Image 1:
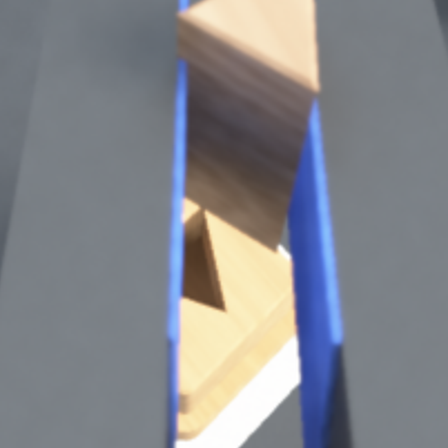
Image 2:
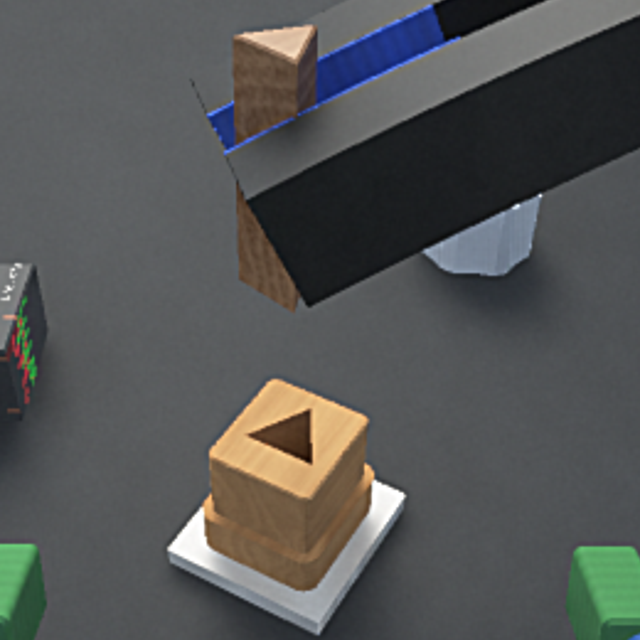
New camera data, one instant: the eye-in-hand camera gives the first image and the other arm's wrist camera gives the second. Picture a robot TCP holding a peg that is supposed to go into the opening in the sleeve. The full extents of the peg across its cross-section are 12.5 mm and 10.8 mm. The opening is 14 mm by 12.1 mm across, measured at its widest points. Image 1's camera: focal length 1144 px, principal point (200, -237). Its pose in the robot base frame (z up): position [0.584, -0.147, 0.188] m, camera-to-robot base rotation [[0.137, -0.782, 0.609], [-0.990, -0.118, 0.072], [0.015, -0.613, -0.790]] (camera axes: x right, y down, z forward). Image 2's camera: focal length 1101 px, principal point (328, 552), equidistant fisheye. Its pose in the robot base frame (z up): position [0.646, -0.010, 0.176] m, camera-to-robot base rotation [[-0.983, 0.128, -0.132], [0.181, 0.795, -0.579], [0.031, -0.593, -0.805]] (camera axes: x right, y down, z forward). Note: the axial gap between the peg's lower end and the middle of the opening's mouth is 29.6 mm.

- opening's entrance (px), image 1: (185, 264)
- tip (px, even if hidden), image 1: (242, 195)
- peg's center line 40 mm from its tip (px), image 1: (263, 44)
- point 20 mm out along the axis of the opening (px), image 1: (185, 218)
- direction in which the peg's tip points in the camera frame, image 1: [-0.02, 0.61, 0.79]
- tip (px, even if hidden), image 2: (281, 287)
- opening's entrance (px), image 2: (289, 435)
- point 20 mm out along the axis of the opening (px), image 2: (290, 355)
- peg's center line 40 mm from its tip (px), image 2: (282, 75)
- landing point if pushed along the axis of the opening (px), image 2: (281, 411)
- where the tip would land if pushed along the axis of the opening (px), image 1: (232, 266)
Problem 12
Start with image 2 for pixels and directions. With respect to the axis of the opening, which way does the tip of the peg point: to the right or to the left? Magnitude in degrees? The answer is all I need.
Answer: 0°
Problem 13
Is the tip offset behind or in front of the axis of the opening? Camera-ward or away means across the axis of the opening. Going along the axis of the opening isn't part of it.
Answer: behind
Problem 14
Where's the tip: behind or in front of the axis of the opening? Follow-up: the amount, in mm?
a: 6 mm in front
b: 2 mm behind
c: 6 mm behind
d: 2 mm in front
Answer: c
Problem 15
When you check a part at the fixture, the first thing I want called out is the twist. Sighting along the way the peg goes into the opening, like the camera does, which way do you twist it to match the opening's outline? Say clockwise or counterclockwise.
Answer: counterclockwise
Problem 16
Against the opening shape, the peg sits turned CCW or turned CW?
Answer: CW
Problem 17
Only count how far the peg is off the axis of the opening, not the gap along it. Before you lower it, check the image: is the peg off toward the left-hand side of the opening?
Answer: Yes
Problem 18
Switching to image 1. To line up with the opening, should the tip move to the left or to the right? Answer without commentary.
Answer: left
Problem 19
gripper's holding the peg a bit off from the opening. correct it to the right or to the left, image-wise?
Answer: to the left
